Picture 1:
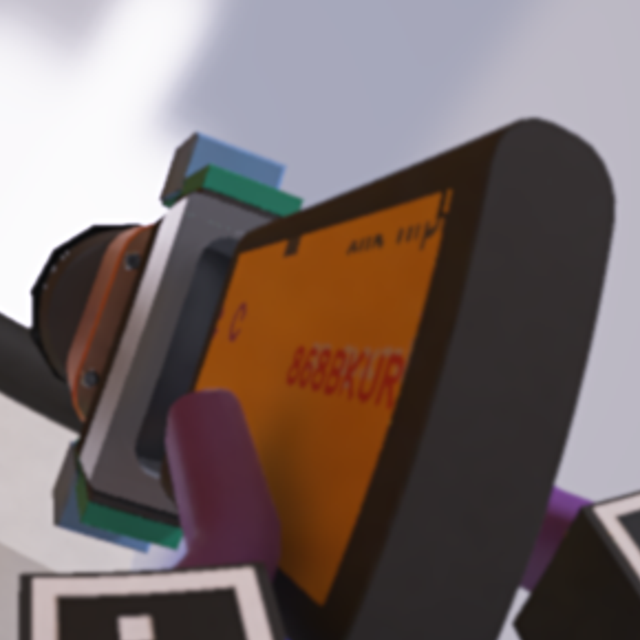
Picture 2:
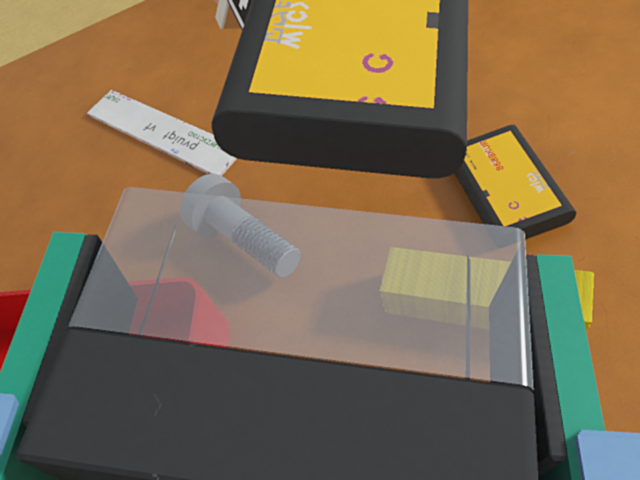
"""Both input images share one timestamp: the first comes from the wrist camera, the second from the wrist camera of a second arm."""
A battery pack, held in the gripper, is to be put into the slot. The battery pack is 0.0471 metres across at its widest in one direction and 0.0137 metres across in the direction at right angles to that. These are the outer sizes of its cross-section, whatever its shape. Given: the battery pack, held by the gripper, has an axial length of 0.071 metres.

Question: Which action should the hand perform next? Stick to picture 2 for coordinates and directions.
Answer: It's lined up and straight, so guide it straight in.

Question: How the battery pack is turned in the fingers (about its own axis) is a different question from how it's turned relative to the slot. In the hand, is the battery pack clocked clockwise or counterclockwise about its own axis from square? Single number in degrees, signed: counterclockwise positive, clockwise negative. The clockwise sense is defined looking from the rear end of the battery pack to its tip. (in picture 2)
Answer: -20
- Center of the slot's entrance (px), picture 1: (204,360)
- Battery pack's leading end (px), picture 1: (238,369)
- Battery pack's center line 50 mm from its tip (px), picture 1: (378,401)
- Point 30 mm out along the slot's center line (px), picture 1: (250,370)
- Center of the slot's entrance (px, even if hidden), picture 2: (319,253)
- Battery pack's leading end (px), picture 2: (336,146)
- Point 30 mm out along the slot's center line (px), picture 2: (341,120)
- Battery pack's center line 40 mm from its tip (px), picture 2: (359,11)
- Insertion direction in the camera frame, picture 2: [-0.14, 0.84, -0.53]
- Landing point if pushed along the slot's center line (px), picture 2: (317,253)
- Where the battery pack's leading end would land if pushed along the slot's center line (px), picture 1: (204,361)
